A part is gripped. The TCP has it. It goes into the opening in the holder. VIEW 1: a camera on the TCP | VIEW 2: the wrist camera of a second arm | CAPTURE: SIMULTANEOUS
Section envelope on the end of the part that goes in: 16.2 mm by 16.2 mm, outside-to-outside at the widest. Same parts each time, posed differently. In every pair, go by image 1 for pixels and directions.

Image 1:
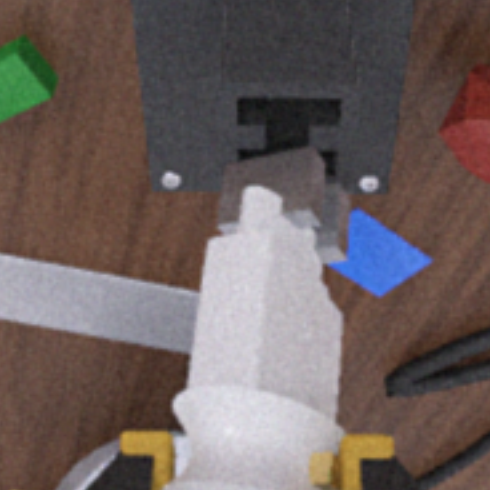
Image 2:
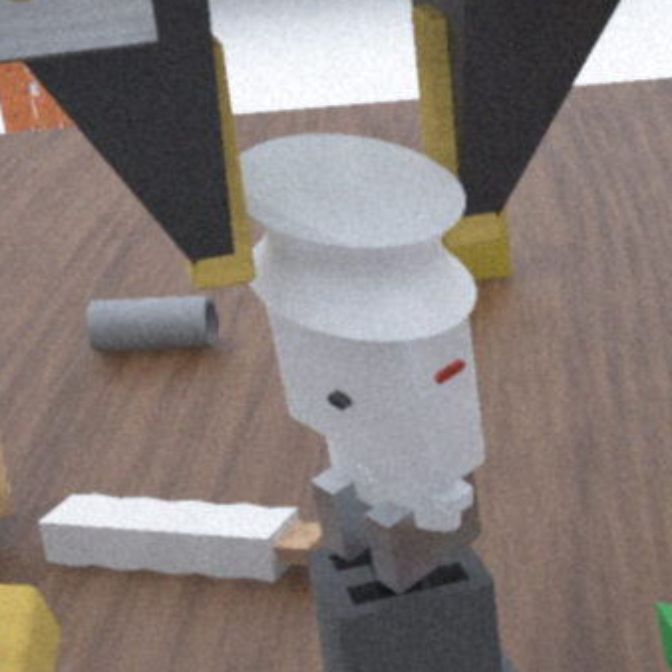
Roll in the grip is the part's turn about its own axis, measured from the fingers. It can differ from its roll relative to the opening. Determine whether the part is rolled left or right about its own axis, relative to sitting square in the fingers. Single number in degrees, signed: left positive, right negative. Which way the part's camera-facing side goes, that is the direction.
27
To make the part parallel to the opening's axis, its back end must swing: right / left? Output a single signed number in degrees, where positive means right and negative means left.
5
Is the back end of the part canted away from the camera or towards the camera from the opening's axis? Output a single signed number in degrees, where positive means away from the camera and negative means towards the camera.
13
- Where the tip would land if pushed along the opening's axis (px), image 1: (288, 158)
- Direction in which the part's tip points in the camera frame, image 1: [0.11, -0.92, 0.37]

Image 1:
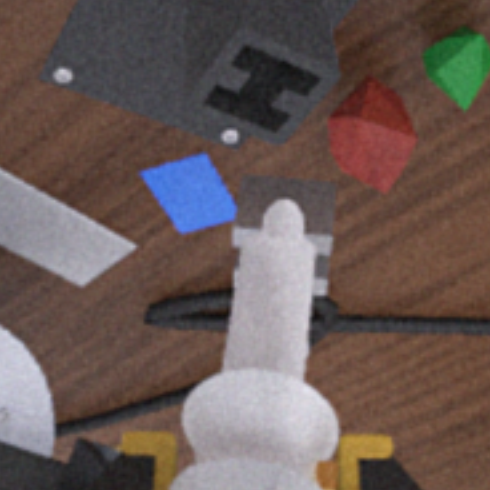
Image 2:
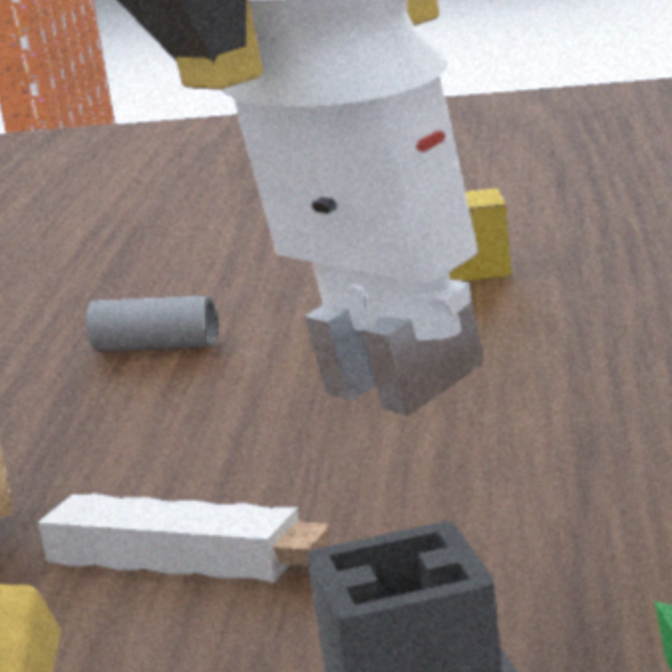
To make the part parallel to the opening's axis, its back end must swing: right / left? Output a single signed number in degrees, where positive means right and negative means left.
9
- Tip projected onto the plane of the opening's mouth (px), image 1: (277, 101)
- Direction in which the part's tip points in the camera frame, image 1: [0.13, -0.85, 0.50]

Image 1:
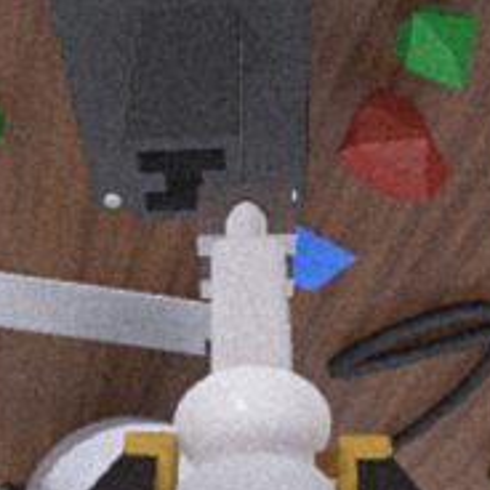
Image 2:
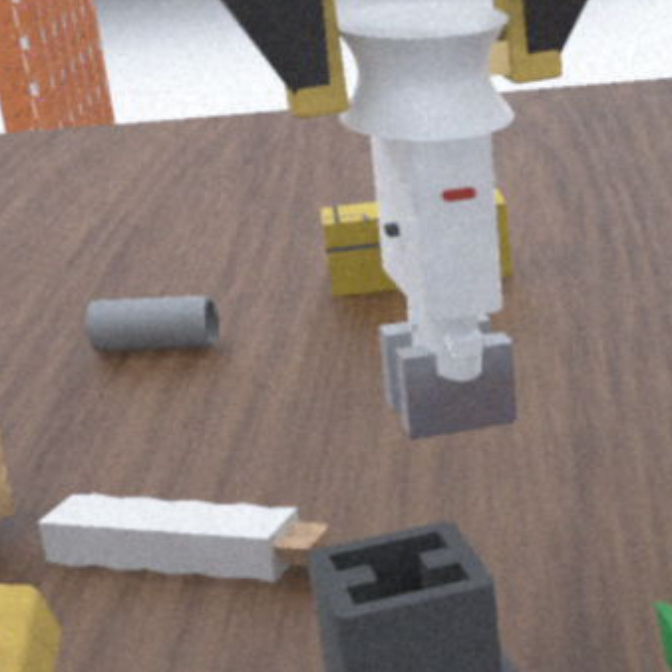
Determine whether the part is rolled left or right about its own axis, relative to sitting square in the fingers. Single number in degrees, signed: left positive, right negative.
0
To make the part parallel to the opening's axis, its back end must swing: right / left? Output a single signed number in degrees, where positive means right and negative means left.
-1
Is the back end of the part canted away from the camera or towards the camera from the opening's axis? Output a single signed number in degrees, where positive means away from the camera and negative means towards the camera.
0
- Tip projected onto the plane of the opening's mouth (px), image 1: (245, 145)
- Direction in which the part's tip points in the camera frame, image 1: [-0.01, -0.84, 0.55]

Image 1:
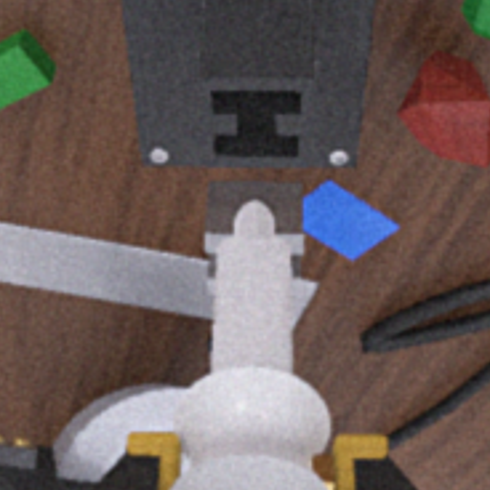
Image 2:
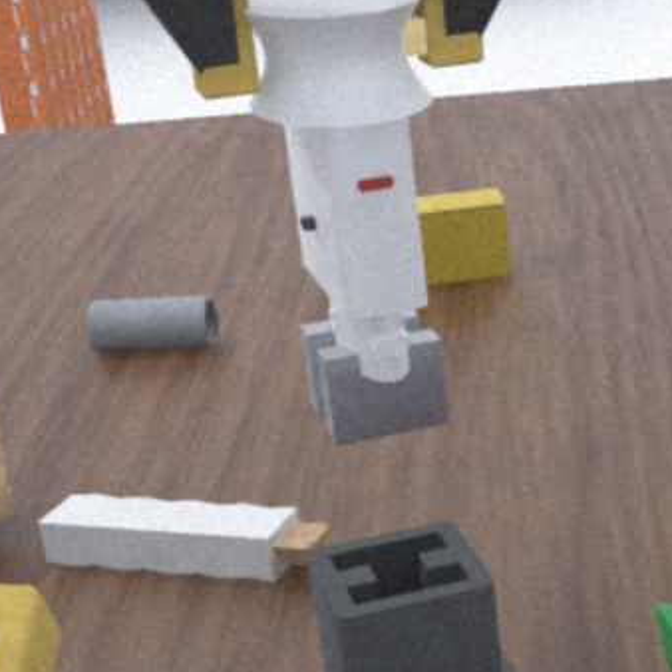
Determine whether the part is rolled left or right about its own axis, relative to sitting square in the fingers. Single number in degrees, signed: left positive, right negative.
0
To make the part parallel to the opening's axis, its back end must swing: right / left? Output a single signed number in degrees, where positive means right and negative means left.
0
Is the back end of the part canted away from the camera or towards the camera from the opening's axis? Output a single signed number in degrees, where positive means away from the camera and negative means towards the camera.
0
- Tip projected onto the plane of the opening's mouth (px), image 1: (256, 124)
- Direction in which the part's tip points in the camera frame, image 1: [0.03, -0.84, 0.54]

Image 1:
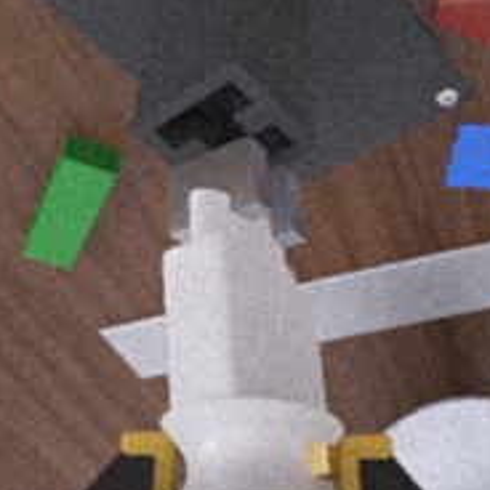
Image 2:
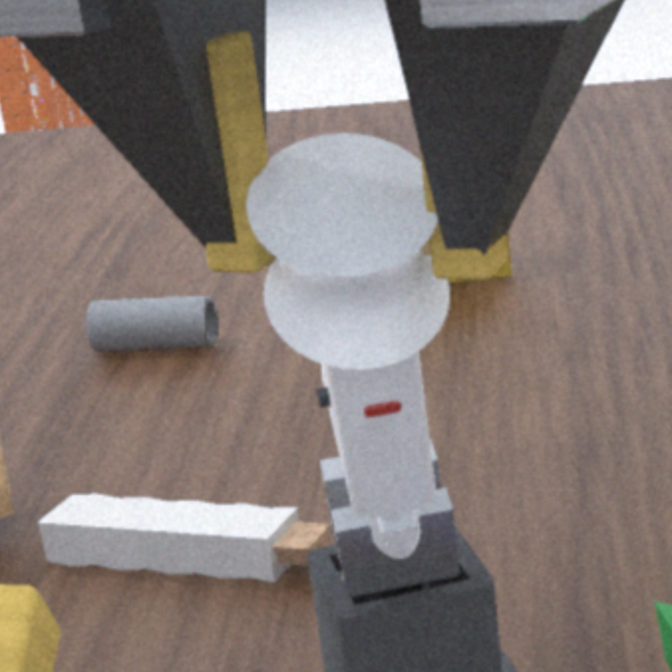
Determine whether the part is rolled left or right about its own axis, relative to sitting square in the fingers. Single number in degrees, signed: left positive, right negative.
31
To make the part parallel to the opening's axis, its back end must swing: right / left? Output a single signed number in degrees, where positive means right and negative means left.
-6
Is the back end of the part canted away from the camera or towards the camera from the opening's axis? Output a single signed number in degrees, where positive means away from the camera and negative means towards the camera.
13
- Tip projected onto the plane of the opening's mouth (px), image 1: (234, 153)
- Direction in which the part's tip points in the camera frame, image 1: [-0.07, -0.94, 0.32]

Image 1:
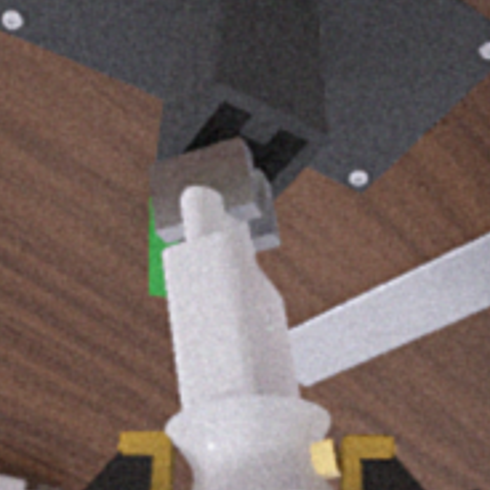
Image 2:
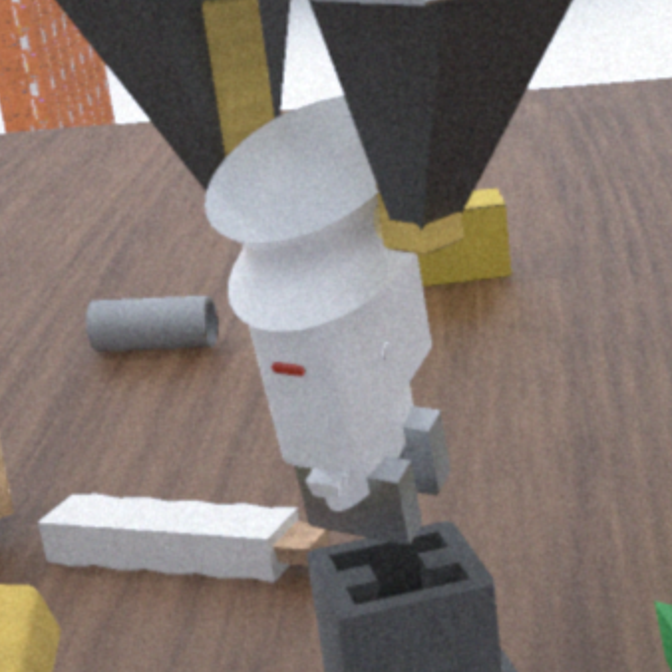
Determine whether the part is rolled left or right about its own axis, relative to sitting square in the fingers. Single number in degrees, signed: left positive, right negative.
17
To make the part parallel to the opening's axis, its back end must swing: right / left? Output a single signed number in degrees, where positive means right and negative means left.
-10
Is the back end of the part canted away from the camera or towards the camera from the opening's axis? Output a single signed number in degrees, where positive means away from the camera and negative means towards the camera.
14
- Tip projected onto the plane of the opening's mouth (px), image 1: (212, 140)
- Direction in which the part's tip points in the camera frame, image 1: [-0.14, -0.94, 0.32]
